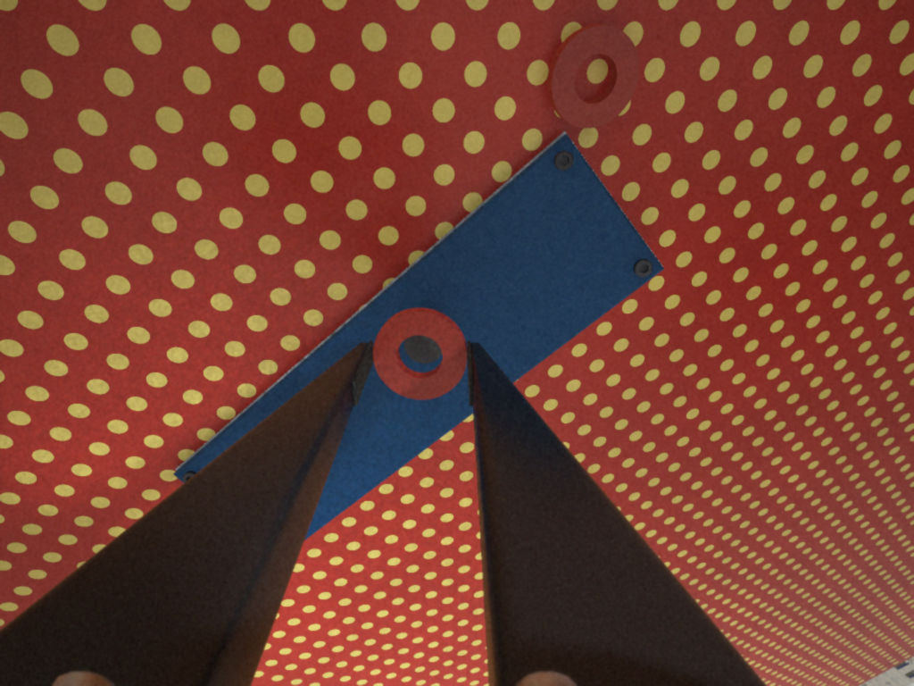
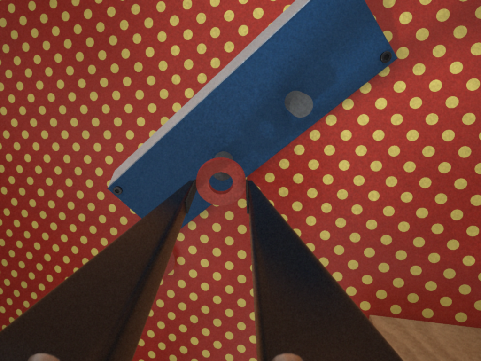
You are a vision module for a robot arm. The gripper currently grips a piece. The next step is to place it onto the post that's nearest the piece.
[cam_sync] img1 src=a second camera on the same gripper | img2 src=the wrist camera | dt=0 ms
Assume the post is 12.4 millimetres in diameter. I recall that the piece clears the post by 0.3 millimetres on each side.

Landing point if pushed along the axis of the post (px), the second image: (222, 173)
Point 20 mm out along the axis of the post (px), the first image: (419, 369)
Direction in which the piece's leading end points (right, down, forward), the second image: [-0.05, -0.39, 0.92]
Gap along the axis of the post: 11 mm
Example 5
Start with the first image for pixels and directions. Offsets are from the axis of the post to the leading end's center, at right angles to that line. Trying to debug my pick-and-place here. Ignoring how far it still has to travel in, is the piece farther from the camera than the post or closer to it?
Closer
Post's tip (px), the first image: (424, 344)
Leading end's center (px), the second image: (221, 180)
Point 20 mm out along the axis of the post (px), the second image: (219, 184)
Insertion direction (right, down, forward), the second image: [0.00, -0.39, 0.92]
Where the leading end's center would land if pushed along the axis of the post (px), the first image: (423, 339)
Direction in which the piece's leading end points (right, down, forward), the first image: [0.05, -0.33, 0.94]
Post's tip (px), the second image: (222, 170)
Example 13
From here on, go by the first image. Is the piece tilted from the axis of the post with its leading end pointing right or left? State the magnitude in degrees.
3° right
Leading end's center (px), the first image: (421, 351)
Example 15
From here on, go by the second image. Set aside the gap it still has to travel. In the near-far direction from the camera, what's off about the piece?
It's too far from the camera.
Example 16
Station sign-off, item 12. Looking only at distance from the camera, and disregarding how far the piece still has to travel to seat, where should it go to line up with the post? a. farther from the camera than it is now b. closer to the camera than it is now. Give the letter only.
b
